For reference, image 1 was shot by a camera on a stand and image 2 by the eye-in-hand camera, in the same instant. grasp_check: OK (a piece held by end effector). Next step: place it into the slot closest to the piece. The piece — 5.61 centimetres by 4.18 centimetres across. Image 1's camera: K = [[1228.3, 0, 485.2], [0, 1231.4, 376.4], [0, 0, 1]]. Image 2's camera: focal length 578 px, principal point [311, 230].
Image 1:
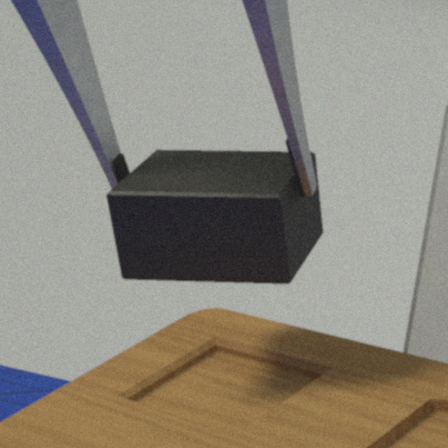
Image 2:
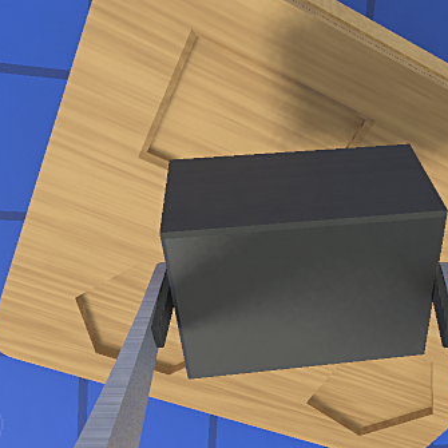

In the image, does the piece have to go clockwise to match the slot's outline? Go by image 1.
Yes.
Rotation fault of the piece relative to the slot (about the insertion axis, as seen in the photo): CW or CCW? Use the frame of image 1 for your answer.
CCW
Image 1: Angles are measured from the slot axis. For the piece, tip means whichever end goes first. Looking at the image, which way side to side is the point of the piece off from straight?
Left
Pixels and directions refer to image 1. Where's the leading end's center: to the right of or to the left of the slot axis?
Right
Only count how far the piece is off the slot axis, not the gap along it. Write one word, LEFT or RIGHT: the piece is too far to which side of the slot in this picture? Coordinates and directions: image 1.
RIGHT
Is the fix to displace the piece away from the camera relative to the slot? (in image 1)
Yes
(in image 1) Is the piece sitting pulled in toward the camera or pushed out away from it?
Pulled in toward the camera, 4 mm.
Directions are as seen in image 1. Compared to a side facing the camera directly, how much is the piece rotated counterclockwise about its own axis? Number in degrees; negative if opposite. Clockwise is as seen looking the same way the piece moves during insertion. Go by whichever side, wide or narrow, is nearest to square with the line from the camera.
-21
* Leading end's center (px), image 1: [226, 257]
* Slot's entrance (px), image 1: [224, 381]
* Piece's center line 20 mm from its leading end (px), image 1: [218, 200]
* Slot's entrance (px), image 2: [255, 139]
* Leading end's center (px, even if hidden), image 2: [293, 222]
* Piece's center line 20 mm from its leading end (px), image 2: [303, 273]
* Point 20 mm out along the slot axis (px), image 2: [251, 172]
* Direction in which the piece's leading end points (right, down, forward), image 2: [-0.13, -0.58, 0.80]
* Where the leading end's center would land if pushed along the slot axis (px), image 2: [292, 135]
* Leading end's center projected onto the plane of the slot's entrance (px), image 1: [257, 378]
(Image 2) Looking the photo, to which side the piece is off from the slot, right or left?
Right
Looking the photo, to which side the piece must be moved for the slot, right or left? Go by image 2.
Left
